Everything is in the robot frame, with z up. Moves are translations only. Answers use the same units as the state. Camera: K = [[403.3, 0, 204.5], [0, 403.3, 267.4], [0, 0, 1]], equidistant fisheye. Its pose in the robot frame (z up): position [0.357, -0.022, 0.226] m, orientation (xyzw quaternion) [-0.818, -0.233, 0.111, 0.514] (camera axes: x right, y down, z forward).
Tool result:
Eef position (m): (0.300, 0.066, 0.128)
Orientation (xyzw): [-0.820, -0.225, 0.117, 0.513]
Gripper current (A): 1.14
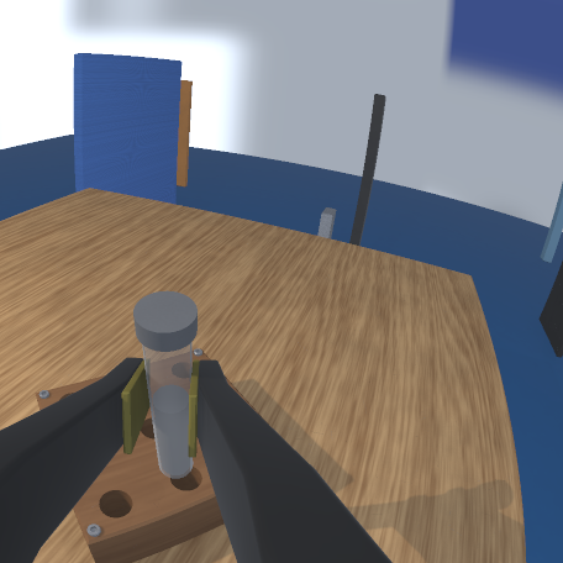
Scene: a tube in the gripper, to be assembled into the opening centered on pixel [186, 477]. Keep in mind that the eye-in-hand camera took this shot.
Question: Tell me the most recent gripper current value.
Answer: 1.14 A
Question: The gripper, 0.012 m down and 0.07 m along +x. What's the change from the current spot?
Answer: (0.070, 0.000, -0.012)
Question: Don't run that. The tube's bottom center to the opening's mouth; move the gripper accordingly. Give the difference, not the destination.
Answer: (-0.002, 0.014, -0.031)
